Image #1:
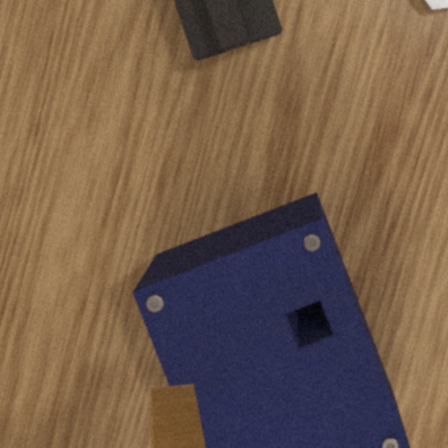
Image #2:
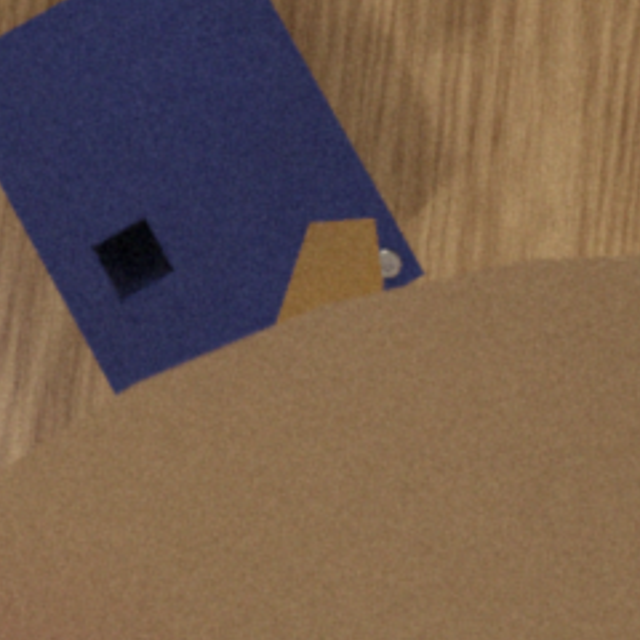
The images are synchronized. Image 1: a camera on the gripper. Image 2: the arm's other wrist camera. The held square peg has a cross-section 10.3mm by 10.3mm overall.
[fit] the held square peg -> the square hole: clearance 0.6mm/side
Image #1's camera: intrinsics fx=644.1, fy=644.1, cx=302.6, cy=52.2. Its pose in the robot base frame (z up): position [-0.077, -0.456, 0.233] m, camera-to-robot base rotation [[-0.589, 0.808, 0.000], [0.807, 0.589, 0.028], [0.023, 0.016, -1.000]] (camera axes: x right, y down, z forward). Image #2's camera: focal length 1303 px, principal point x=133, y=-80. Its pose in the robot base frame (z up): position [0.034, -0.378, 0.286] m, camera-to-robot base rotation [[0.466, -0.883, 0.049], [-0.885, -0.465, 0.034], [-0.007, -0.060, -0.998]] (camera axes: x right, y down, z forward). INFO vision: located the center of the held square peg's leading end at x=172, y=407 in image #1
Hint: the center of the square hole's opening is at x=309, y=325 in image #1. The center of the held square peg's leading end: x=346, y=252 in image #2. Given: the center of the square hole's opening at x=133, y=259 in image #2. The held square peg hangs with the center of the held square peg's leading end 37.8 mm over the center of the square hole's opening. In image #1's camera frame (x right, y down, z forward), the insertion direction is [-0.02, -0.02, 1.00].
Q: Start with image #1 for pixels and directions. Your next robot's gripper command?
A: Swing the held square peg's rear end 13° left and 6° away from the camera, pivoting on its leading end. Turn it 22° counterclockwise, as seen from its rear end. Shift the held square peg 35 mm right and 8 mm toward the camera. Then guide it straight in.
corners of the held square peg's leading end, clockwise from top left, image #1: x=151, y=388, x=193, y=383, x=192, y=426, x=150, y=431
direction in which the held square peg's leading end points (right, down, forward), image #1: [-0.25, 0.05, 0.97]
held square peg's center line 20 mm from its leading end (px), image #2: x=337, y=292
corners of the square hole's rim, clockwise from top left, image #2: x=92, y=247, x=145, y=217, x=174, y=271, x=121, y=301
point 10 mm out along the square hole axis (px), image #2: x=133, y=270
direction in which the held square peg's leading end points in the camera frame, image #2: [0.22, -0.04, 0.97]
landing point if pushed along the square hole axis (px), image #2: x=315, y=213
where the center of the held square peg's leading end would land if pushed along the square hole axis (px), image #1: x=194, y=337
